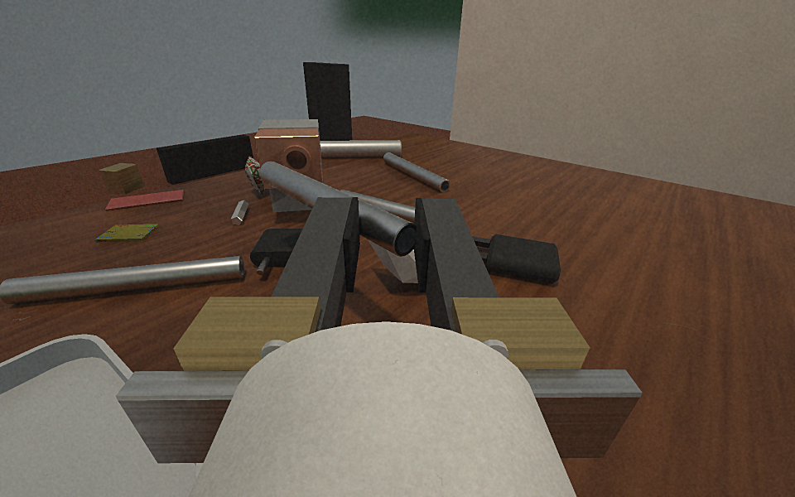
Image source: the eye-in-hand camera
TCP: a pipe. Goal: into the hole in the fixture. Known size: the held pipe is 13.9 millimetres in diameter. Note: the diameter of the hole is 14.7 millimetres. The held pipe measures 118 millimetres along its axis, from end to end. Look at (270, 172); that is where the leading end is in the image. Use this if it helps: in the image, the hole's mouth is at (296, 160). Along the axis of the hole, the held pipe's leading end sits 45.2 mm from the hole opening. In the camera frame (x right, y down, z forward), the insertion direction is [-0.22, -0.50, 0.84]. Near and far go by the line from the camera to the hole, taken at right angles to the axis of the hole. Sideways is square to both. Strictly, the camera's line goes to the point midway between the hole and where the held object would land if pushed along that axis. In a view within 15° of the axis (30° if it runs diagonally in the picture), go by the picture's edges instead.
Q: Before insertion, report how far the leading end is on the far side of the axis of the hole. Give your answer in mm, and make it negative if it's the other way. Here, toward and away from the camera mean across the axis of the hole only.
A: -1.1
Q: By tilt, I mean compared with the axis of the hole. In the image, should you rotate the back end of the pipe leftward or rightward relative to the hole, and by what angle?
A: Leftward, 28.0°
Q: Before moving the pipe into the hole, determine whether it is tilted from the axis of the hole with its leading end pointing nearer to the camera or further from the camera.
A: Further
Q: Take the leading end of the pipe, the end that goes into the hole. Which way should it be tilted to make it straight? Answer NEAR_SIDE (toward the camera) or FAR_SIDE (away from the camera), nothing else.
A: NEAR_SIDE
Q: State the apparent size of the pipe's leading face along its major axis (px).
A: 23 px
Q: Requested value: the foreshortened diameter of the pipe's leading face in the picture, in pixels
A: 22 px
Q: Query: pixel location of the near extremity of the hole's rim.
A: (298, 150)
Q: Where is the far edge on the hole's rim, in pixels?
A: (294, 170)
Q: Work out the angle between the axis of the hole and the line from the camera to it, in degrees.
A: 15.9°
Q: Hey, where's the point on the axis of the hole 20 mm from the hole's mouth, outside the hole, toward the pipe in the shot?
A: (295, 168)
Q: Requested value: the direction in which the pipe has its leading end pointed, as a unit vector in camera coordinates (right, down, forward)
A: [-0.68, -0.36, 0.64]
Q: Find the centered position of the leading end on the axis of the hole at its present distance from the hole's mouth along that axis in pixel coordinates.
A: (293, 180)
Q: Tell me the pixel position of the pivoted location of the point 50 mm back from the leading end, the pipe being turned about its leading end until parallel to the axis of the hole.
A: (260, 204)
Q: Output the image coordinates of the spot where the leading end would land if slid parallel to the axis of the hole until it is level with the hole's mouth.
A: (277, 153)
